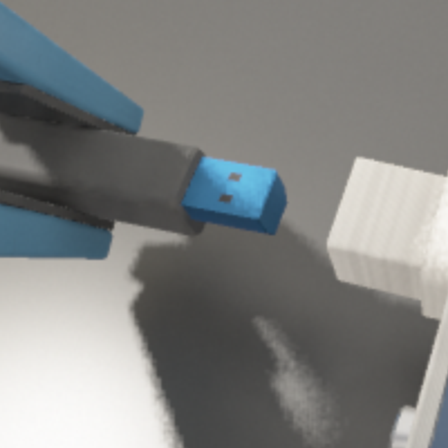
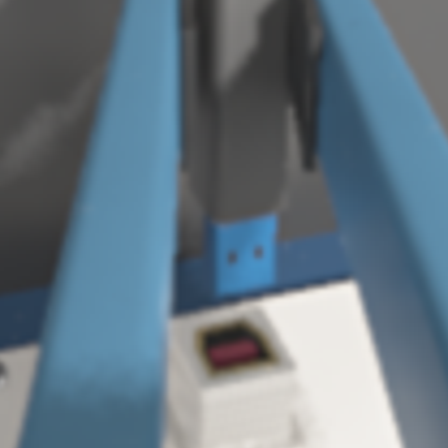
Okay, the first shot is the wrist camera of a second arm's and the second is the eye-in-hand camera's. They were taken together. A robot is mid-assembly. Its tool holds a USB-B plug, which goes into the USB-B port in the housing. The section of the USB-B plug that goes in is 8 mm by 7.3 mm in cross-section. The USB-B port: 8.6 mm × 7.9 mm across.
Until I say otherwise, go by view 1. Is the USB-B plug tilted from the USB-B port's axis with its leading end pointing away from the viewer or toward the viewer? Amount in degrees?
toward, 5°

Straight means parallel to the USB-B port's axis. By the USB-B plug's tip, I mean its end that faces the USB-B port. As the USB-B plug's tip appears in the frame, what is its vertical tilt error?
Tip tilted up

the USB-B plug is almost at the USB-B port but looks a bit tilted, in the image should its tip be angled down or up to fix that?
its tip should be angled down.

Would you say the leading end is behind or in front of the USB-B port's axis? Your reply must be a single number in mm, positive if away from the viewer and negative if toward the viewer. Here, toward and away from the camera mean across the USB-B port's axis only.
1.6

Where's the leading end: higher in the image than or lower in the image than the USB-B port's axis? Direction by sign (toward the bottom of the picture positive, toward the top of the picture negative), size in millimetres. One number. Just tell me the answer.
0.6

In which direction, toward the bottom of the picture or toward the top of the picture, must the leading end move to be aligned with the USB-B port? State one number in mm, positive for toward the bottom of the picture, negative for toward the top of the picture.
-0.6
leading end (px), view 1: (275, 207)
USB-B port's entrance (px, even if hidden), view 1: (348, 219)
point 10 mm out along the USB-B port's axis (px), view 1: (280, 204)
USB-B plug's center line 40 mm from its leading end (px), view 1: (33, 161)
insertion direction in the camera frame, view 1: [0.97, 0.22, -0.12]
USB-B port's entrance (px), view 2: (233, 346)
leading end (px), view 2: (233, 275)
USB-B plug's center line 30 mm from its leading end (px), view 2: (238, 77)
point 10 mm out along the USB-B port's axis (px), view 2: (237, 290)
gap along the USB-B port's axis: 11.1 mm
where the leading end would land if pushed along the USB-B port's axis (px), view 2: (229, 338)
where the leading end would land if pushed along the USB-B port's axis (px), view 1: (349, 224)

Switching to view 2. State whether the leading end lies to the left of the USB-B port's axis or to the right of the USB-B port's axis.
left

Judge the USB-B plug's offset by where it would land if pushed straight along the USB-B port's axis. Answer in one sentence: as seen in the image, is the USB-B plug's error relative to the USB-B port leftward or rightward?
Its error is leftward.

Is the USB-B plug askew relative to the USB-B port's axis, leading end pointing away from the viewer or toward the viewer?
toward

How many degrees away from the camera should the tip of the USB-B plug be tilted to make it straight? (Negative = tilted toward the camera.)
5°
